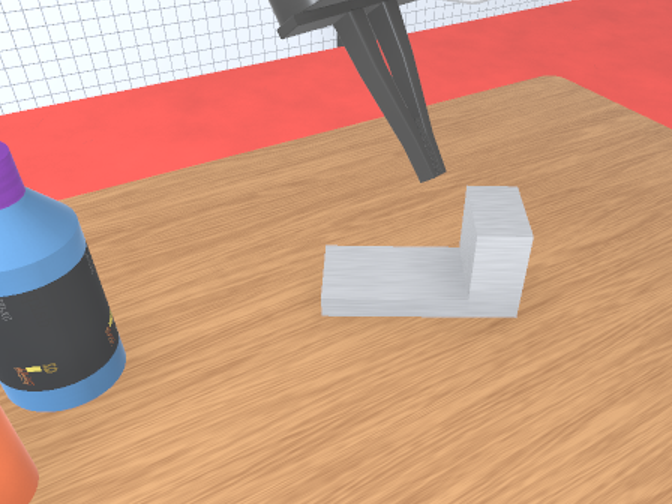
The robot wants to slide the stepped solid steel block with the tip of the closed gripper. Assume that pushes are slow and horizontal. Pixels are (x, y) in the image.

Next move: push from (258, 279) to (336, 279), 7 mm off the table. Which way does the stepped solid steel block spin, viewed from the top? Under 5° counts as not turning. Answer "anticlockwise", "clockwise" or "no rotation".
no rotation
